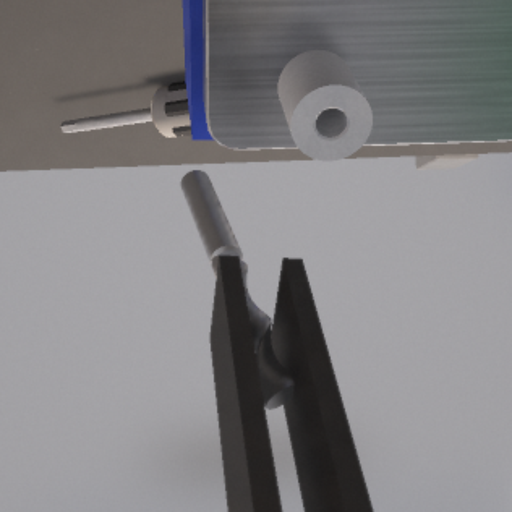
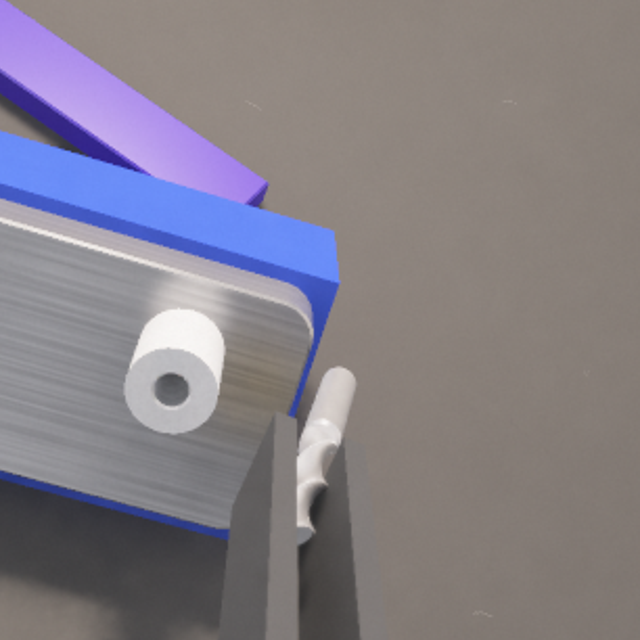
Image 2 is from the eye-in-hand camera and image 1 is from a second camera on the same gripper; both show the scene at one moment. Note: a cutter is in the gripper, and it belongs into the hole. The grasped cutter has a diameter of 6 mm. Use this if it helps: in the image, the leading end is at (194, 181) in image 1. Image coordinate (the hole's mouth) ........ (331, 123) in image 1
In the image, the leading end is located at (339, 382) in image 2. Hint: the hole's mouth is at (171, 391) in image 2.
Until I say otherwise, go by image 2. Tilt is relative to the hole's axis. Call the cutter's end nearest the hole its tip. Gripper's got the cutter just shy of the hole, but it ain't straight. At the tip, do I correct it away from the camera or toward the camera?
Toward
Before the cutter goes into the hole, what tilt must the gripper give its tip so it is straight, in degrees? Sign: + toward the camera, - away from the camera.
+5°
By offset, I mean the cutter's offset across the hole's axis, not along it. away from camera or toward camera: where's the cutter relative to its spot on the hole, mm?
toward camera, 5.0 mm
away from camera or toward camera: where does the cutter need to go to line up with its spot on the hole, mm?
away from camera, 5.0 mm
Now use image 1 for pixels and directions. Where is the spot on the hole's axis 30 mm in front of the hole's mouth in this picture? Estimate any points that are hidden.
(363, 195)
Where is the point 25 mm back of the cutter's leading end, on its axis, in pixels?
(223, 250)
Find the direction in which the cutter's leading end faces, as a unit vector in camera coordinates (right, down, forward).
[-0.24, -0.53, 0.82]
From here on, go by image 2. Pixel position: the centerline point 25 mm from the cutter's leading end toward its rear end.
(323, 431)
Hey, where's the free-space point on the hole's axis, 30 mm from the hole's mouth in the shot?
(151, 469)
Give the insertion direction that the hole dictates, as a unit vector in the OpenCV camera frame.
[0.00, -0.35, 0.94]
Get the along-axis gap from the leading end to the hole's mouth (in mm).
1.7 mm
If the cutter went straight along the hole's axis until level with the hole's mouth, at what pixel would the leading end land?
(339, 379)
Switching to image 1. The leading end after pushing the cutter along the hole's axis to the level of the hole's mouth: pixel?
(194, 177)
